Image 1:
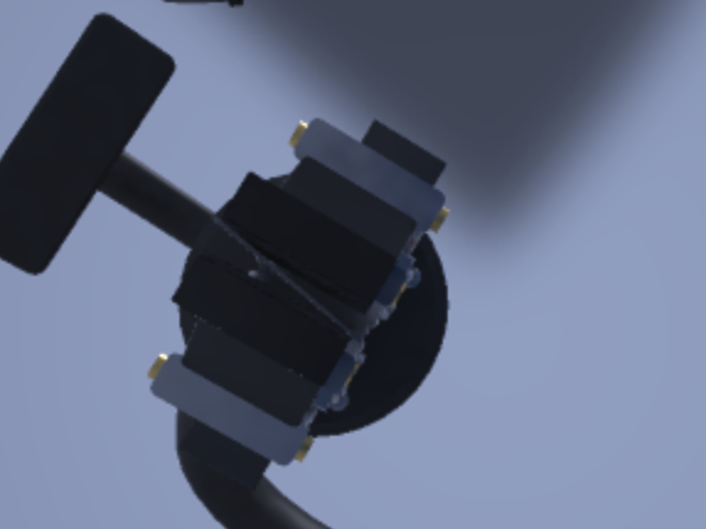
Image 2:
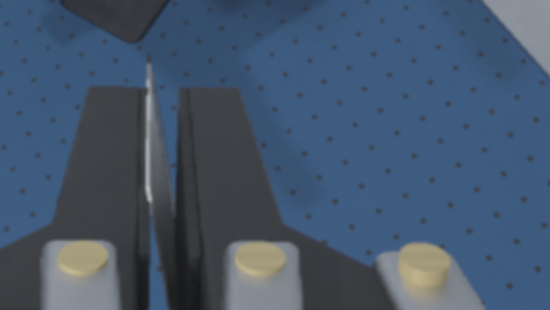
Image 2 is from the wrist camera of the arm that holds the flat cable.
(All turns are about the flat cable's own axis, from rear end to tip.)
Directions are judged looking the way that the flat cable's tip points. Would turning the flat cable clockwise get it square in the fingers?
yes
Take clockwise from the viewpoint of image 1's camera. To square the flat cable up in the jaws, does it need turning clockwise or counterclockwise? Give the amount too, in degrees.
10.1° counterclockwise
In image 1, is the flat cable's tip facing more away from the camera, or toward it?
toward
